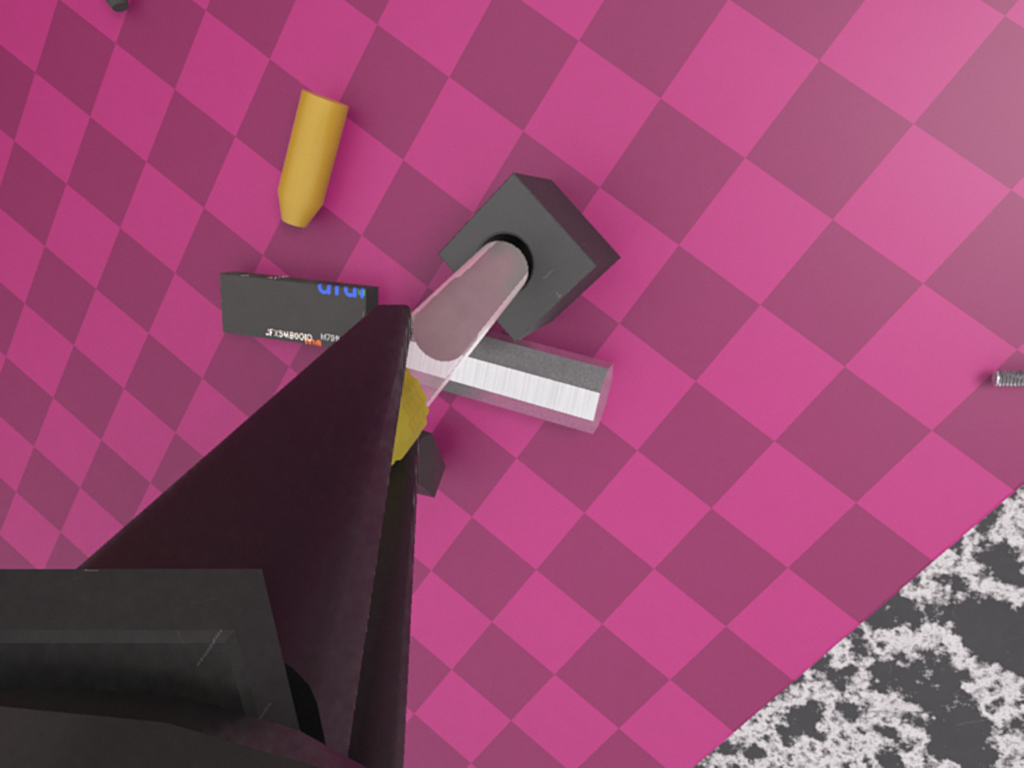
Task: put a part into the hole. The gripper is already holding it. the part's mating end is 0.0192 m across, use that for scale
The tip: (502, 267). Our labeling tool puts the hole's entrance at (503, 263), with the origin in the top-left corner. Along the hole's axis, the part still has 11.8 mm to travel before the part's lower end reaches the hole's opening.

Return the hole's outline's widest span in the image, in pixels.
60 px

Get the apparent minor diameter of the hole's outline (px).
56 px

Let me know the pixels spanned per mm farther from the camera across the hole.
2.6

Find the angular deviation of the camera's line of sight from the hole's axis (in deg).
19°

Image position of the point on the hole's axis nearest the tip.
(492, 266)

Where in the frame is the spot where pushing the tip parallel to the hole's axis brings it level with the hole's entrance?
(512, 265)

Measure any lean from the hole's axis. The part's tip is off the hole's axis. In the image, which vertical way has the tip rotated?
Up

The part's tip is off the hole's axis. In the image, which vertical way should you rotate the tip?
Down

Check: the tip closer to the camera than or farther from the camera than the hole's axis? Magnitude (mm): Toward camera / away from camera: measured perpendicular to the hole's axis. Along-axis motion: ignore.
closer, 3 mm

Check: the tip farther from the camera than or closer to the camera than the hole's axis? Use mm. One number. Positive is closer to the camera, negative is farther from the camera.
3
